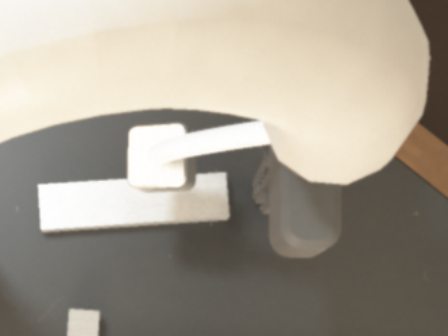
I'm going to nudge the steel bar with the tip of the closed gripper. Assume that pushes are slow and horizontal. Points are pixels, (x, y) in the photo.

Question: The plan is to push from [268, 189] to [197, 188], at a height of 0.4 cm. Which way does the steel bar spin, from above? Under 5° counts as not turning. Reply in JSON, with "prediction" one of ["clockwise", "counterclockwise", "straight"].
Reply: {"prediction": "straight"}
